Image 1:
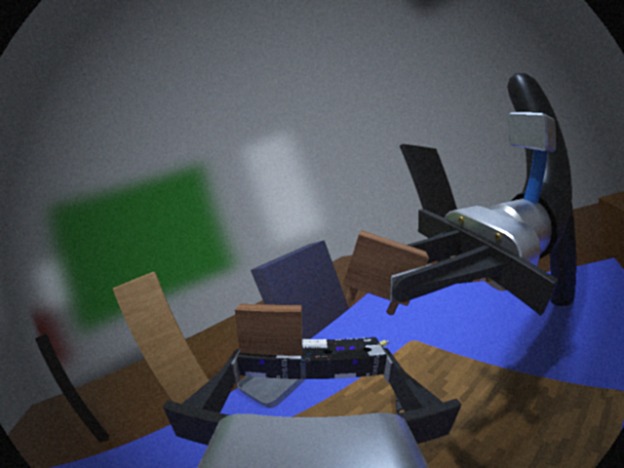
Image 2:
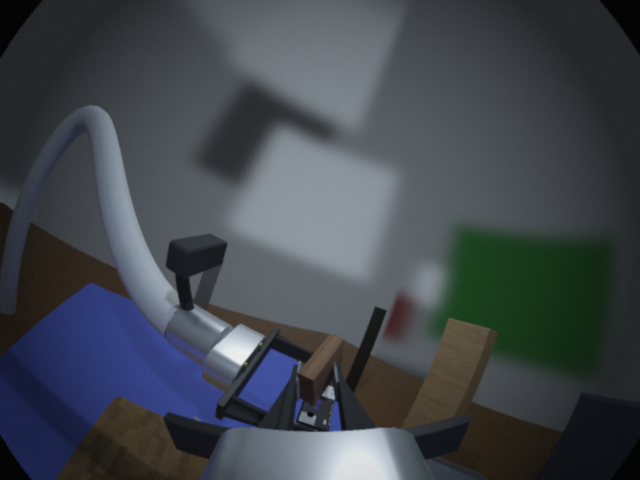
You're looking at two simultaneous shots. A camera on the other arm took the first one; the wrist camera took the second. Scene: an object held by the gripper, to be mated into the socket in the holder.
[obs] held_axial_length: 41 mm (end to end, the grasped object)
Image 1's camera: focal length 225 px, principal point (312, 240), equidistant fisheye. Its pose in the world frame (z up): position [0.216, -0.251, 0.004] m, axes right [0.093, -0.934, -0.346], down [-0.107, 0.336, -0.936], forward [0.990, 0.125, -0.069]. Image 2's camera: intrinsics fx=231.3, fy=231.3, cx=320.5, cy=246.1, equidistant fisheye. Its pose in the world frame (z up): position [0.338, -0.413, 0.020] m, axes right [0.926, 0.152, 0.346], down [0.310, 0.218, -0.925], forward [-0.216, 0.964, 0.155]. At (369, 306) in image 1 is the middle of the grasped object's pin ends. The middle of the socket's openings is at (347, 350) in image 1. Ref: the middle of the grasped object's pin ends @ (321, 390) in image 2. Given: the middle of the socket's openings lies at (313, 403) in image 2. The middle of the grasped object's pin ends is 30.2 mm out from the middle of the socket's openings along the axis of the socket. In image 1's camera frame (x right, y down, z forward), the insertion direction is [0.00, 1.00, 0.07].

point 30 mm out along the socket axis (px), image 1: (350, 307)
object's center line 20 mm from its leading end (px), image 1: (381, 277)
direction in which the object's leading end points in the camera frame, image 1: [-0.23, 0.92, 0.32]
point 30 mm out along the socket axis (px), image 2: (325, 380)
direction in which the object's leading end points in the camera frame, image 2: [-0.01, 0.93, 0.37]
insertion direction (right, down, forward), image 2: [-0.31, 0.93, 0.19]
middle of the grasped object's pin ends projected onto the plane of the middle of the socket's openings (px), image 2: (309, 413)
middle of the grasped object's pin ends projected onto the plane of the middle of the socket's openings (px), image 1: (366, 350)
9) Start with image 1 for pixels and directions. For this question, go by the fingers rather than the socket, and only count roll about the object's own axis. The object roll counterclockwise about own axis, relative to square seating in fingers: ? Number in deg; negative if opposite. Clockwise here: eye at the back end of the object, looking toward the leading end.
-30
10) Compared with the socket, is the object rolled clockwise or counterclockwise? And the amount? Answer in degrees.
18 deg clockwise
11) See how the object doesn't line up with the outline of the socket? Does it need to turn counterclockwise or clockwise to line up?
counterclockwise
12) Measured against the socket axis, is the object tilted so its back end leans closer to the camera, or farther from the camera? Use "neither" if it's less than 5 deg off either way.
closer
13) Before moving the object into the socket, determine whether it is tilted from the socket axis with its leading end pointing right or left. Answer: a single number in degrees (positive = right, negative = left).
-16
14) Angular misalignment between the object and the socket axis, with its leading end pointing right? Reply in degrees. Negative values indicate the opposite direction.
-16
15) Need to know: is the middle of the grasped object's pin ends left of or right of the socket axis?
right
